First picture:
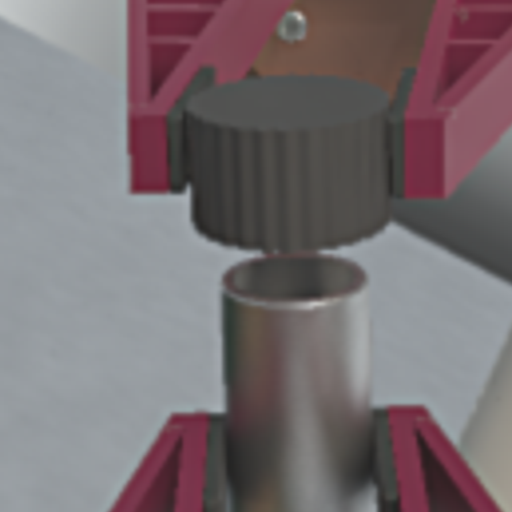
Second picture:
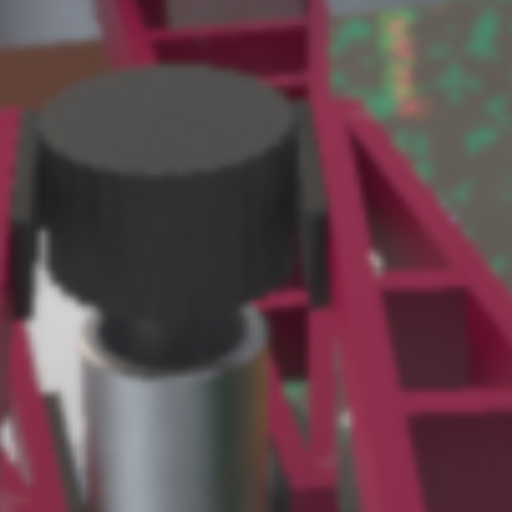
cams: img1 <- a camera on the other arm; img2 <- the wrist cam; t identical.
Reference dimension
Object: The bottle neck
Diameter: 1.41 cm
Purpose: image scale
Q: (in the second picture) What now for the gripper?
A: It's lined up and straight, so guide it straight on.
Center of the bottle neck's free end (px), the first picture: [294, 276]
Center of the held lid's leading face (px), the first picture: [292, 218]
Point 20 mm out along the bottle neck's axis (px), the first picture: [287, 71]
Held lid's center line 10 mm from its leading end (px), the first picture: [289, 115]
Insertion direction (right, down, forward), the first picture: [0.03, 0.98, 0.21]
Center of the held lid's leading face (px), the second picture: [170, 257]
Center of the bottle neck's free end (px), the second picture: [172, 328]
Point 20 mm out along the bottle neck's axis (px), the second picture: [164, 81]
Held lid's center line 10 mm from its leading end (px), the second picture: [166, 134]
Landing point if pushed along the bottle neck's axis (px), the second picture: [172, 328]
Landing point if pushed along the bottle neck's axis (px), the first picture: [294, 276]
